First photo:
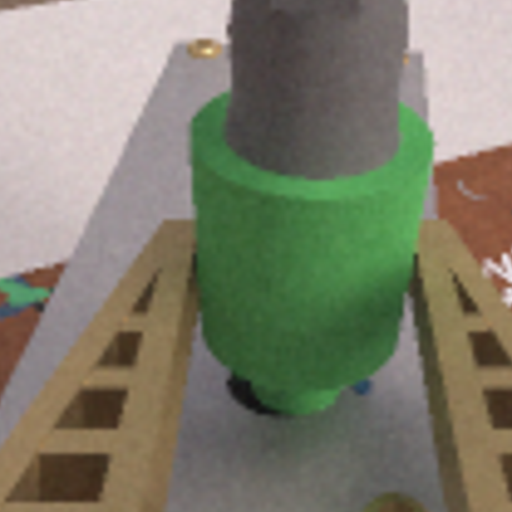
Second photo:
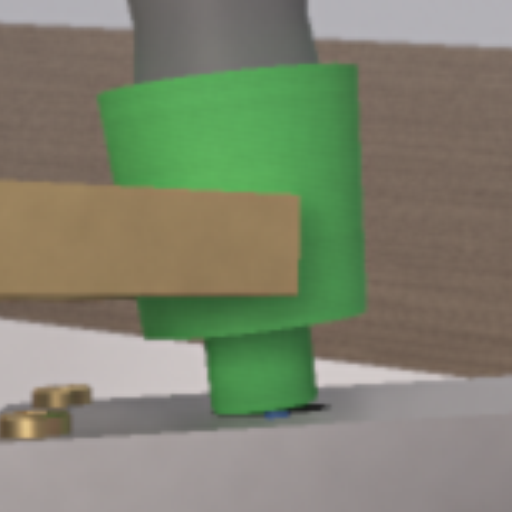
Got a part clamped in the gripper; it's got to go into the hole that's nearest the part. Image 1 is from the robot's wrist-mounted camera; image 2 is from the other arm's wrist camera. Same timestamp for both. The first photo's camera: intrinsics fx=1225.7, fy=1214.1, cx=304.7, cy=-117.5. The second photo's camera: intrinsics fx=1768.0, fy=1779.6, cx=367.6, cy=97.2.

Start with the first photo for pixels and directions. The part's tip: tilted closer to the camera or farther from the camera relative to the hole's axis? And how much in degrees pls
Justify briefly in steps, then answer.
Tip at (296, 383)
30 mm back along its center line: (313, 102)
If it were straight, that would be at (303, 91)
The difference has a component of 10.0 px closer to the camera
At about 4.33 px/mm, that's 10.0 / 4.33 = 2.3 mm
Its rear end leans asin(2.3 / 30) = 4° that way, so its tip points farther from the camera
Final answer: 4° farther
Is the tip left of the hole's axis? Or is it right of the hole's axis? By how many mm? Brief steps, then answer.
Tip at (296, 383), hole at (280, 382)
Gap along the axis ≈ 0.5 mm
Pushed straight in, it lands at (296, 387)
Its miss has a component of 16.3 px right
Scale that way ≈ 10.43 px/mm
Offset = 16.3 / 10.43 = 1.6 mm
Final answer: 1.6 mm right
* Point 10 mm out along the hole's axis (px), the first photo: (282, 289)
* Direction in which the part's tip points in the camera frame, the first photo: [-0.05, 0.95, 0.29]
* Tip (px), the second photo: (265, 405)
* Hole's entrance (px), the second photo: (271, 409)
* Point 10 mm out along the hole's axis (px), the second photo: (266, 289)
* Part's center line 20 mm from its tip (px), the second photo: (237, 164)
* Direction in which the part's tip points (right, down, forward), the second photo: [0.12, 0.99, -0.05]
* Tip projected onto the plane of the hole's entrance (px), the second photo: (265, 411)
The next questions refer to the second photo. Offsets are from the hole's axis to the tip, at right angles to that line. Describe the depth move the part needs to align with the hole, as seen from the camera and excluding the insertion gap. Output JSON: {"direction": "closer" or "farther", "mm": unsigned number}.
{"direction": "farther", "mm": 1.6}
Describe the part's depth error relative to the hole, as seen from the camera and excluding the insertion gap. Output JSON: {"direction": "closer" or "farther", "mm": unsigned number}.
{"direction": "closer", "mm": 1.6}
